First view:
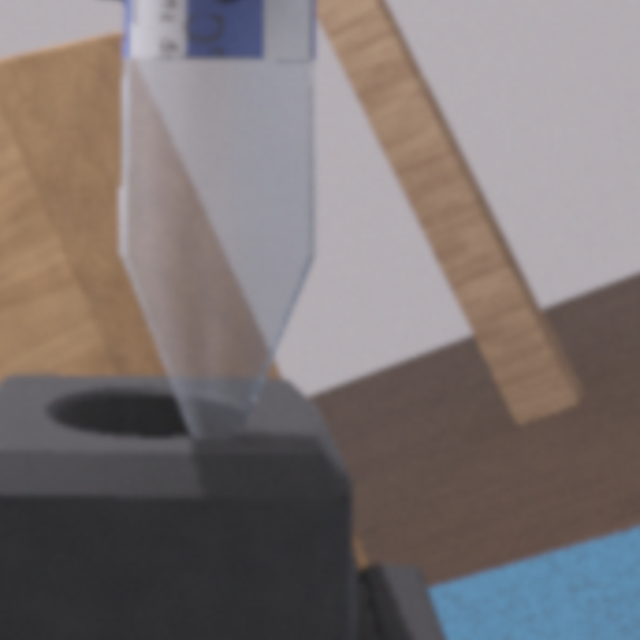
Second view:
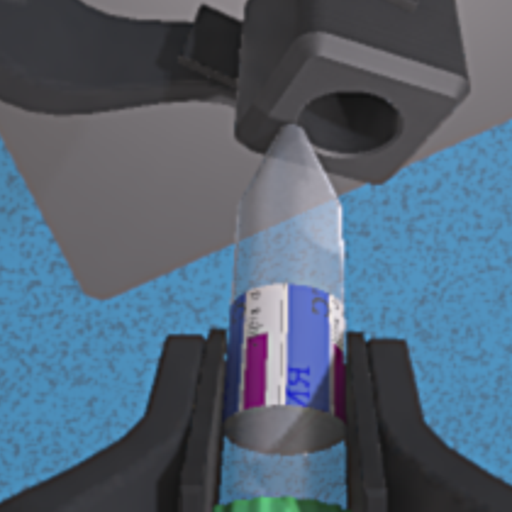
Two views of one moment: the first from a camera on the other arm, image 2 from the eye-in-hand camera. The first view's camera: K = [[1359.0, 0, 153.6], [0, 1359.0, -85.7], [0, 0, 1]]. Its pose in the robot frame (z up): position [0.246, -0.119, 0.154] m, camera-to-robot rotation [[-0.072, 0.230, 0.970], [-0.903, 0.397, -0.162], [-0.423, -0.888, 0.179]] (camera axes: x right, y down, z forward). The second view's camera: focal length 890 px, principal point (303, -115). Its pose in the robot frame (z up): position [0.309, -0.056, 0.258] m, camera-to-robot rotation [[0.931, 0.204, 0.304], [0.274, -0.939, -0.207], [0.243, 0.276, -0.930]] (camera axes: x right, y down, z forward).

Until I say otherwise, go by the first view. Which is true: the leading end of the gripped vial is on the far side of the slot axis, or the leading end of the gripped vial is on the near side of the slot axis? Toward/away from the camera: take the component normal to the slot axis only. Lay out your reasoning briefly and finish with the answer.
The first view: tip at (216, 433), slot at (149, 410)
The second view: tip at (291, 132), slot at (348, 125)
Let g be the gap along the axis, d the offset away from the first view's camera, and s the offset to the right in the first view
s ≈ 5.5 mm
In the first view it looks -1.7 mm out along the axis: 0.97 g + 0.23 d - 0.01 s = -1.7
In the second view it looks -9.4 mm across the axis (right is positive): 0.87 d - 0.49 s = -9.4
Solving: g = 0.1 mm, d = -7.7 mm
Answer: Near side
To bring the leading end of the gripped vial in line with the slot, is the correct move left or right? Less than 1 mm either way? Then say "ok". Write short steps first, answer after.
Tip at (216, 433), slot at (149, 410)
Gap along the axis ≈ 0.2 mm
Pushed straight in, it lands at (216, 435)
Its miss has a component of 67.0 px right
Scale that way ≈ 12.26 px/mm
Offset = 67.0 / 12.26 = 5.5 mm
Answer: Left
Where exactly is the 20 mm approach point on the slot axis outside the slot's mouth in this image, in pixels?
(152, 169)
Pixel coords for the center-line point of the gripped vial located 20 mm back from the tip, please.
(218, 176)
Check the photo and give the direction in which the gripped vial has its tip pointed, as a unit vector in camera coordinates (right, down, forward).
[-0.01, 0.99, -0.11]
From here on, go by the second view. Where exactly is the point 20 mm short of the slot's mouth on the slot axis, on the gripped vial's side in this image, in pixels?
(353, 242)
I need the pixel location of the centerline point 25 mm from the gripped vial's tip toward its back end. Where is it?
(287, 281)
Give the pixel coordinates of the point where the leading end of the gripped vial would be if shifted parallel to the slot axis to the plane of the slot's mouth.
(291, 131)
